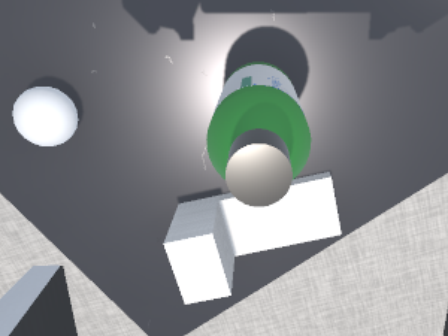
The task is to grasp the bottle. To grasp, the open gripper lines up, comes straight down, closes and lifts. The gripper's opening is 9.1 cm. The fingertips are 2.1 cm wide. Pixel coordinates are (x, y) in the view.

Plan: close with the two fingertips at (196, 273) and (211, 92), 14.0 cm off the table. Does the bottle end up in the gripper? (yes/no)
no
